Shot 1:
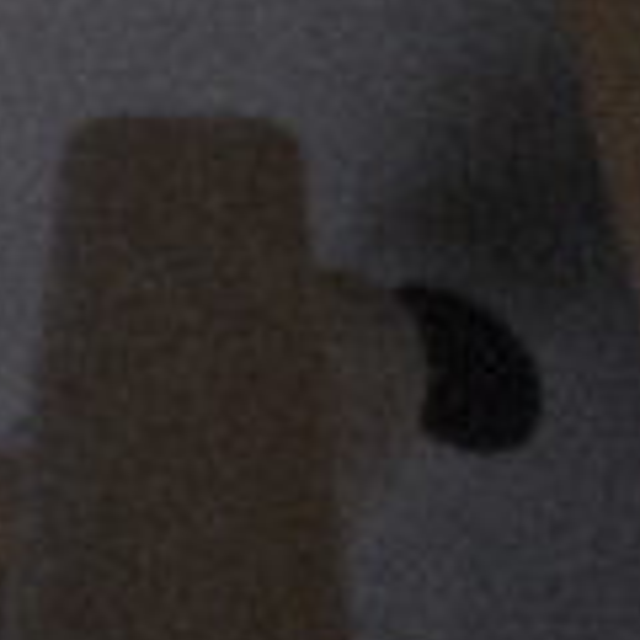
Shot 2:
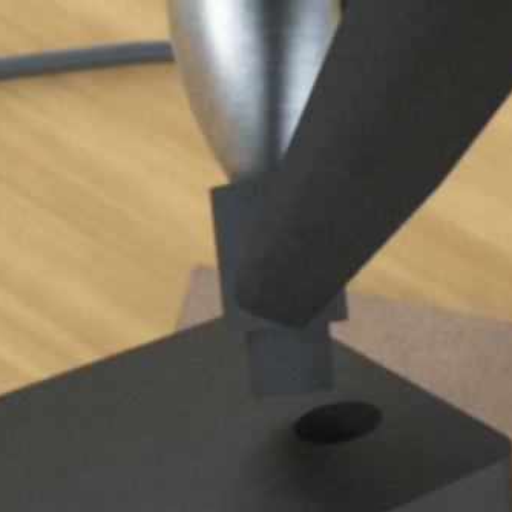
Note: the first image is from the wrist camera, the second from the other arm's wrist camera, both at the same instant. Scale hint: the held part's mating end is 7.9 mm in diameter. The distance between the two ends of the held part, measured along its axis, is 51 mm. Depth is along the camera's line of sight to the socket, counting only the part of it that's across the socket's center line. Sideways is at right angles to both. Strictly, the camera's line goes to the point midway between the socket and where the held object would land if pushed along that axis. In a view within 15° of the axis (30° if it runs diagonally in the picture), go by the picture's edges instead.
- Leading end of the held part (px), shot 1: (336, 358)
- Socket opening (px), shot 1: (450, 370)
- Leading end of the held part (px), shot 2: (293, 392)
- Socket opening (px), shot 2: (337, 422)
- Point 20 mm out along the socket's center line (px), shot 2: (299, 220)
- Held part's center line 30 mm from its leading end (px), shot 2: (259, 64)
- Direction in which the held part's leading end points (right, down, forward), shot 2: [0.10, 0.99, 0.13]
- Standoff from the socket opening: 3.3 mm
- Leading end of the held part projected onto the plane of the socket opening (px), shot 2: (300, 422)
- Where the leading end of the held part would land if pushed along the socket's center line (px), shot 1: (378, 310)
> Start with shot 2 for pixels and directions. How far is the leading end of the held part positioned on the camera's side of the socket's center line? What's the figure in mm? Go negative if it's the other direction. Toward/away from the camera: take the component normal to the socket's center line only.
-1.4
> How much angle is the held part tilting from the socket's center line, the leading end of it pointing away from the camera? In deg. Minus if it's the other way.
-20
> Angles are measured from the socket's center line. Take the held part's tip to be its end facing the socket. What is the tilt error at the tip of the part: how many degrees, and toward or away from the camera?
20° toward the camera
